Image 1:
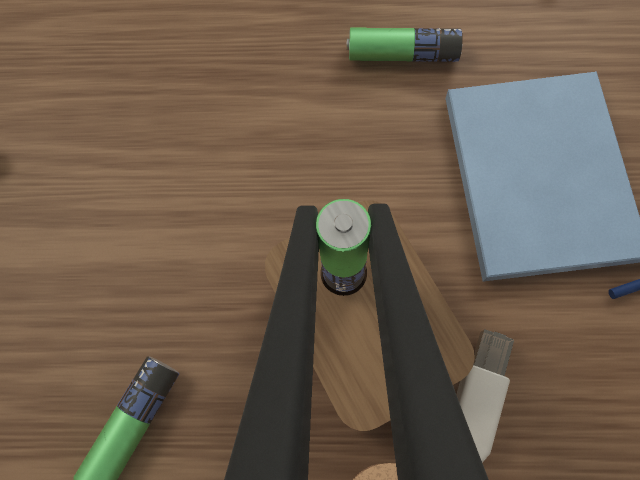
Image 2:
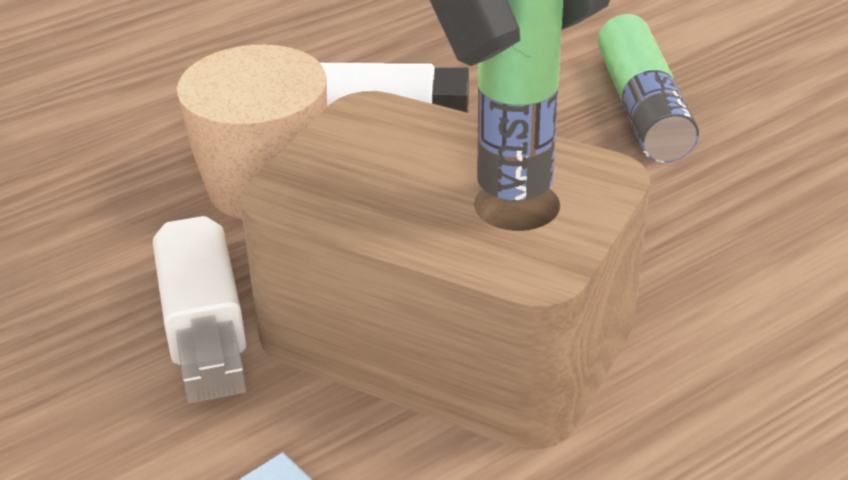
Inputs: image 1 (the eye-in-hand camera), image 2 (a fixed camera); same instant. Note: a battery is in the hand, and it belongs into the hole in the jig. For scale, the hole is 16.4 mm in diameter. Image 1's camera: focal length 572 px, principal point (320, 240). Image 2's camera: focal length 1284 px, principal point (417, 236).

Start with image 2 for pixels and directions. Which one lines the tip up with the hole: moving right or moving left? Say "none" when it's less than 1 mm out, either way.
none

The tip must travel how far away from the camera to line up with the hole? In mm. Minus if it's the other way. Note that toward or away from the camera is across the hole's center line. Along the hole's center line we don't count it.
-0.7

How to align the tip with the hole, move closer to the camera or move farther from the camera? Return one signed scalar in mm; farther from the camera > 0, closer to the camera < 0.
-0.7
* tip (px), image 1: (343, 271)
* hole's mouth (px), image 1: (343, 272)
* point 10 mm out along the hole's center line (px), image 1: (343, 265)
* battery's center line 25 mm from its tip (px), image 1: (343, 251)
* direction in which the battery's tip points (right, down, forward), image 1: [0.04, 0.29, 0.95]
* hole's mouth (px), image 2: (517, 204)
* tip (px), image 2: (514, 179)
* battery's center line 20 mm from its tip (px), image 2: (517, 88)
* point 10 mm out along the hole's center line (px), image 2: (518, 161)
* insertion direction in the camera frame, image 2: [0.03, 0.78, 0.62]
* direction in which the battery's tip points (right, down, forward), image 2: [0.02, 0.78, 0.62]
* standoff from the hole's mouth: 5.5 mm
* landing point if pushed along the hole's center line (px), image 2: (514, 202)
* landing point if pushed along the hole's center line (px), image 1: (343, 275)

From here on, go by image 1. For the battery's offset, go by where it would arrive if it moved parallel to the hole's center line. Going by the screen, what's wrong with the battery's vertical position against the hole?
It's low

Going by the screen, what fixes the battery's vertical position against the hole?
Bring it higher

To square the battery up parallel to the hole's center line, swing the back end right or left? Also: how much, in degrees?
0°
